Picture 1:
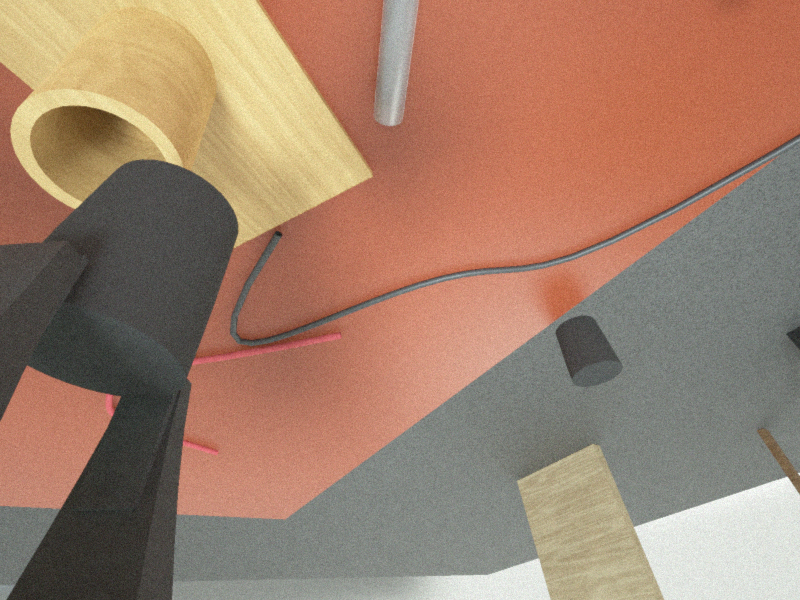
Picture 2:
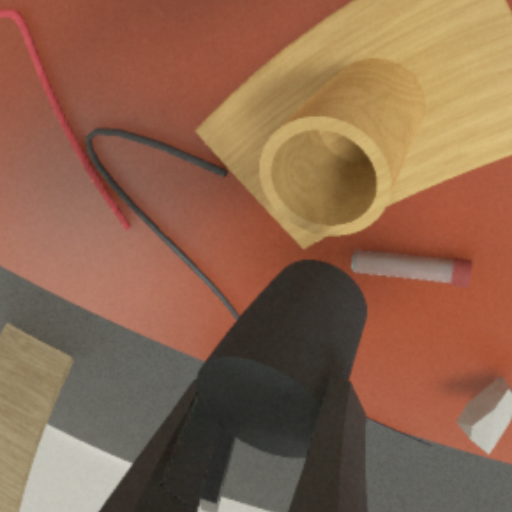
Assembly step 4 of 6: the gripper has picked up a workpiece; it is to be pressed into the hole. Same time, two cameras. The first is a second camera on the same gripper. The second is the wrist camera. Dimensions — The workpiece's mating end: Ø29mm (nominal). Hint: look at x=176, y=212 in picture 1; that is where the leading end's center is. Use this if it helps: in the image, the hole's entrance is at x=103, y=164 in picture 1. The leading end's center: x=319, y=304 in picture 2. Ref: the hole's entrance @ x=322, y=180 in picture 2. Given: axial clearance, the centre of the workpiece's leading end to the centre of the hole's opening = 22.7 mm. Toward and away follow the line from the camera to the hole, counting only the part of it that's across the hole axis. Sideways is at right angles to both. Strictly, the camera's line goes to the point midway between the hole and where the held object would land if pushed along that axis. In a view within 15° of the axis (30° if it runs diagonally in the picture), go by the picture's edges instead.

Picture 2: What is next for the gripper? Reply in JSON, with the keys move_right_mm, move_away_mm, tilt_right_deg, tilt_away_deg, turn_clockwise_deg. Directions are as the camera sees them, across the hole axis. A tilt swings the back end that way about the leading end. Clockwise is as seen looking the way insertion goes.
{"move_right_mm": -13.5, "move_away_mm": -17.9, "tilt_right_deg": 8, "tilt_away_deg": 9, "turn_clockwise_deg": 0}
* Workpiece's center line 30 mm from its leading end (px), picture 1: x=106, y=326
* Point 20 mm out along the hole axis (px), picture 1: x=74, y=216
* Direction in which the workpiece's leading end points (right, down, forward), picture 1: [0.09, -0.77, 0.63]
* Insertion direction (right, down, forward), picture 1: [-0.11, -0.75, 0.65]
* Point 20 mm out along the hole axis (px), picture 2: x=294, y=228
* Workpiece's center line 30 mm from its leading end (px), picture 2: x=271, y=391
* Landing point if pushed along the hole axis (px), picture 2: x=342, y=246
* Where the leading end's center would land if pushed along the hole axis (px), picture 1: x=195, y=154
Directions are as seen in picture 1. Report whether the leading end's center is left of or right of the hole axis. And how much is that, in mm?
Right, 16.7 mm
